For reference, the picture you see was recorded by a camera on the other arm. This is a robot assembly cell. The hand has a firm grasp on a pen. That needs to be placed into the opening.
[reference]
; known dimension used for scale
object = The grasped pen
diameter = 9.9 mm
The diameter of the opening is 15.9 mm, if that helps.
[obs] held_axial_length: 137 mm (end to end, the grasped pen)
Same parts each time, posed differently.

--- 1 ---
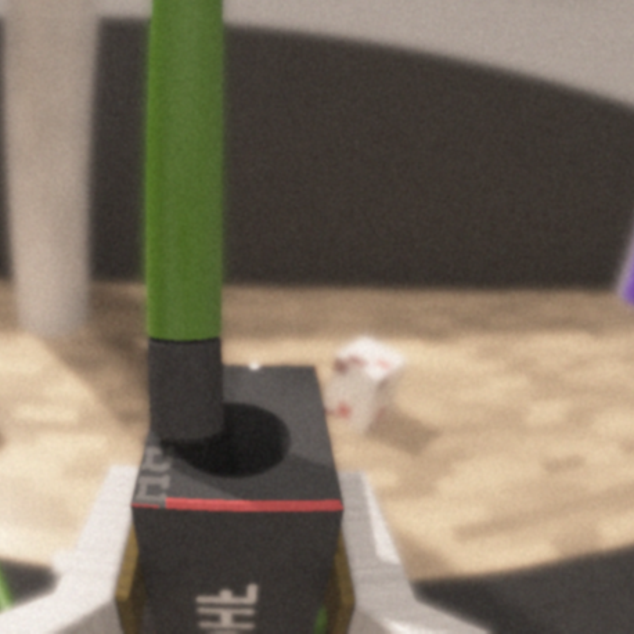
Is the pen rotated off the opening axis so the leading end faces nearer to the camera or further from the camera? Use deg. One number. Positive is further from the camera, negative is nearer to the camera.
-20
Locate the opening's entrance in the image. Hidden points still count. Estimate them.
[232, 437]
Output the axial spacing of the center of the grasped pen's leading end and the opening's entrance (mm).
1 mm

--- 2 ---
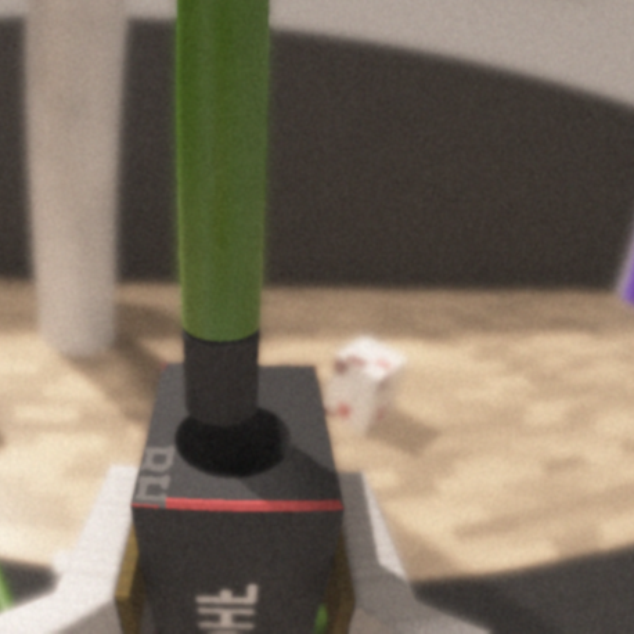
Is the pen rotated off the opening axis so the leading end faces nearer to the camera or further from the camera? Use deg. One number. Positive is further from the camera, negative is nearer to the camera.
0
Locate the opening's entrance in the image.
[232, 437]
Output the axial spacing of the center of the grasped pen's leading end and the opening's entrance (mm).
3 mm

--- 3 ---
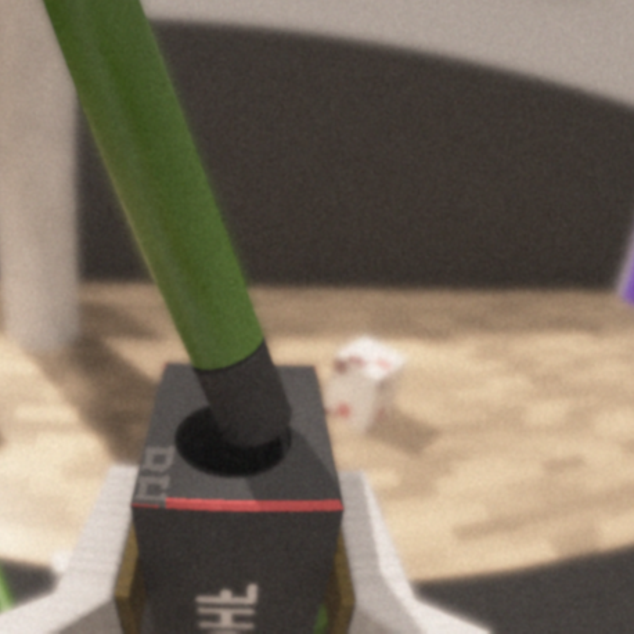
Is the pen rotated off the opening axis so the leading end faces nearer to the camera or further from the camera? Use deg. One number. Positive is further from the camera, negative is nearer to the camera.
0
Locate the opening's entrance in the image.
[232, 437]
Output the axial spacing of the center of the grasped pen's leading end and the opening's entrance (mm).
1 mm

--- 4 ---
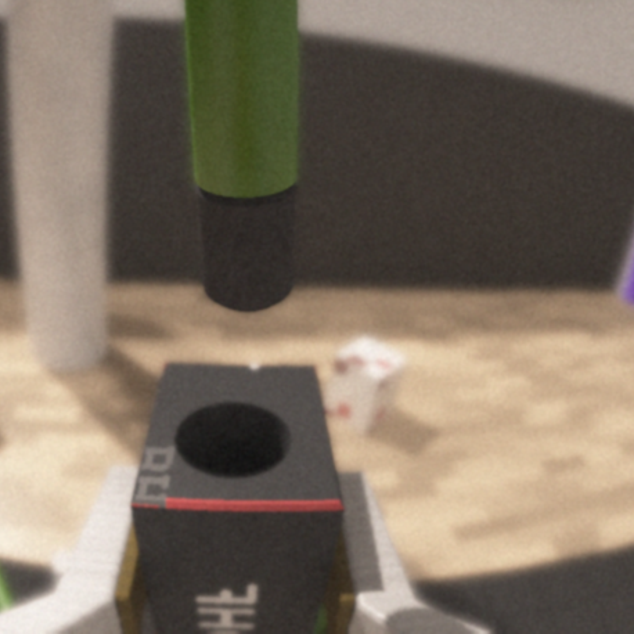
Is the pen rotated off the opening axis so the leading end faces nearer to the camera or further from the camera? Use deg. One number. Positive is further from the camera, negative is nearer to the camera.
10
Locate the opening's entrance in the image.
[232, 437]
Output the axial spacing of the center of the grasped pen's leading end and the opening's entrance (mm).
24 mm

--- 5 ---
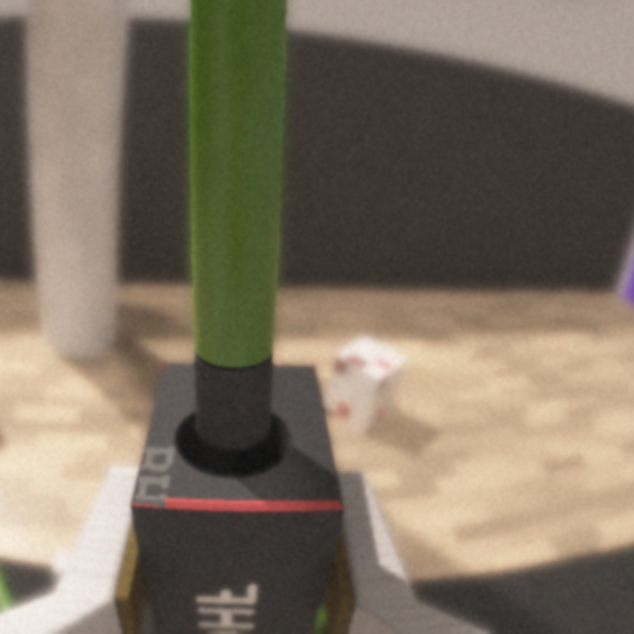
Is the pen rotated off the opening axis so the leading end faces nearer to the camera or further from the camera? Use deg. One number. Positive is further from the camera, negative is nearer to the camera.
0
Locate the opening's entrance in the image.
[232, 437]
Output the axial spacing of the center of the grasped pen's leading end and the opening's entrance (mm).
1 mm

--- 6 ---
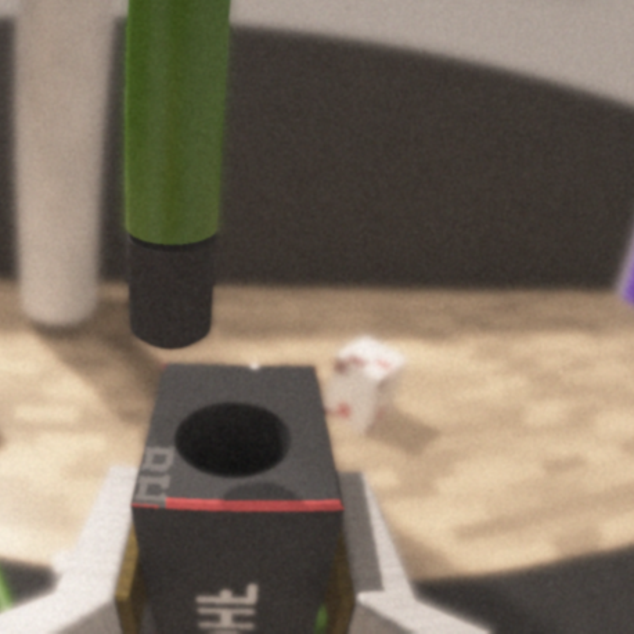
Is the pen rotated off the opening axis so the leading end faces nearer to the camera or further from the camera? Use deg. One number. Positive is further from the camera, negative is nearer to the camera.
4
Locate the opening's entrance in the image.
[232, 437]
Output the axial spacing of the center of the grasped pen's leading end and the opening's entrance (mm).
17 mm

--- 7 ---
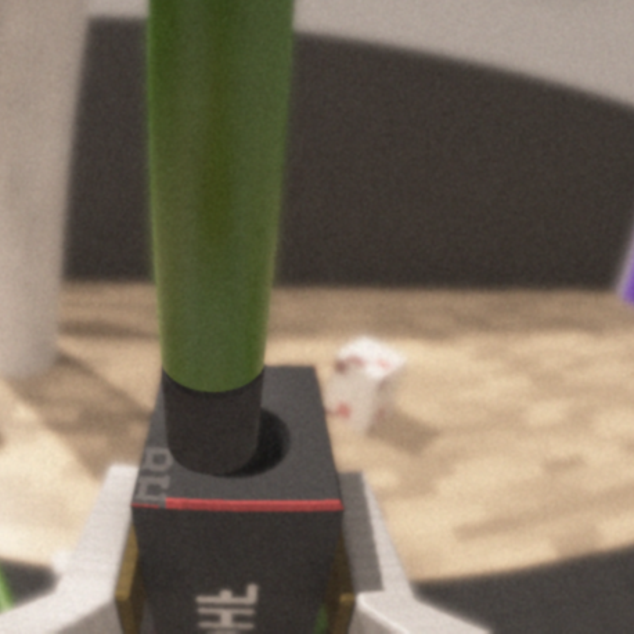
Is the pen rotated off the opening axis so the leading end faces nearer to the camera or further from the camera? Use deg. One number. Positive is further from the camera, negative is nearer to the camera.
10
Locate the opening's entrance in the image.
[232, 437]
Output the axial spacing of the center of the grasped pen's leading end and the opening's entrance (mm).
9 mm

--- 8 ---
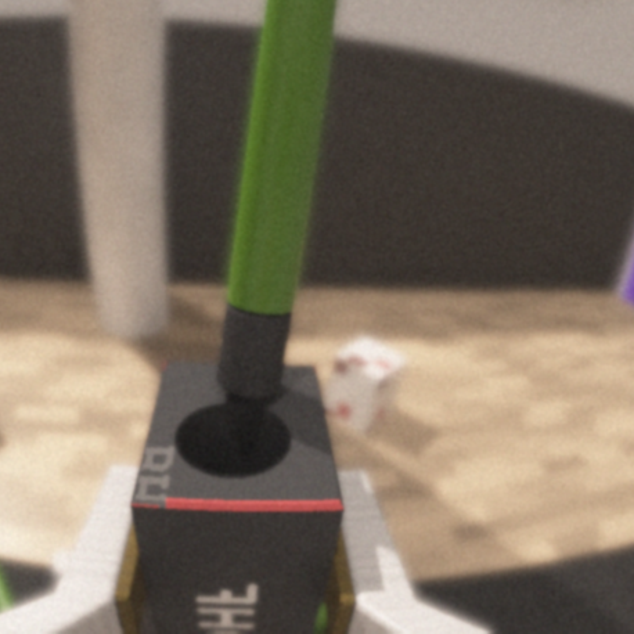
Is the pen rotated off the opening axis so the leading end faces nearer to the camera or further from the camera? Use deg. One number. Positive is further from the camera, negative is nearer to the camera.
-10
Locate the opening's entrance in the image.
[232, 437]
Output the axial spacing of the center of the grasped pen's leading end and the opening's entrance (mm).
1 mm
